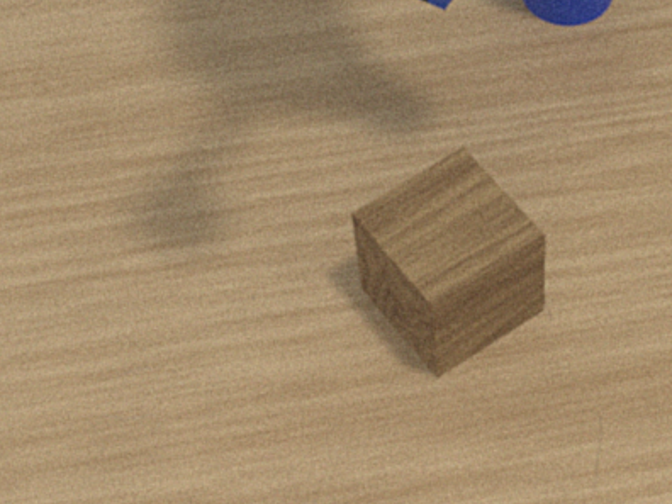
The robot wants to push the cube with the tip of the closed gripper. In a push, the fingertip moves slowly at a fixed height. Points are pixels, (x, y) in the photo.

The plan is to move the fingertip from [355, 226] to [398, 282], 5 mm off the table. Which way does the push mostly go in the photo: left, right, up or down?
down

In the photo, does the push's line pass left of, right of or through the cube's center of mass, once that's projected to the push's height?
Left of it

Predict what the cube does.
It slides, and turns counterclockwise by about 25° (seen from above).
